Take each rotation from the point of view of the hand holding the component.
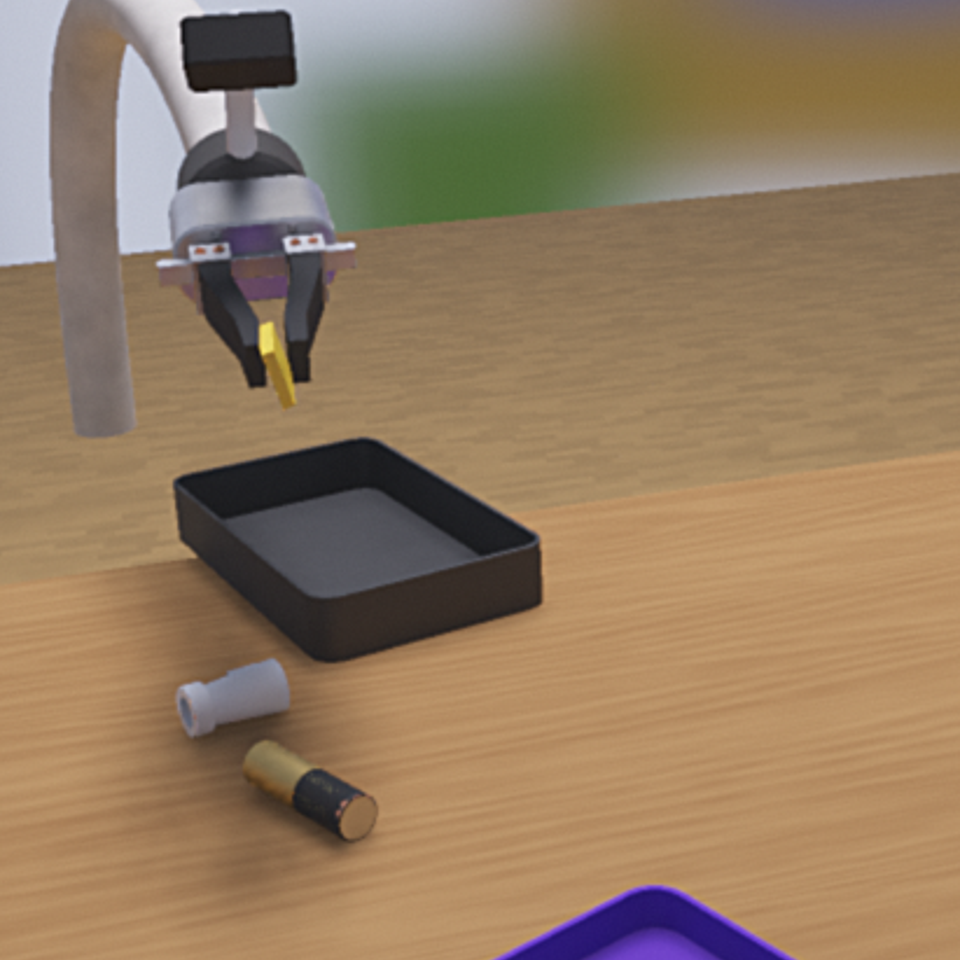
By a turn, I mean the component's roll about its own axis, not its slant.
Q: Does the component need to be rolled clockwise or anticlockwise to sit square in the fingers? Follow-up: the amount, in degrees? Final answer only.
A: Anticlockwise, 15.0°
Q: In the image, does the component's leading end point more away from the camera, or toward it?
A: Toward
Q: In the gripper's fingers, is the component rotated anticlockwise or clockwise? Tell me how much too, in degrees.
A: Clockwise, 15.0°
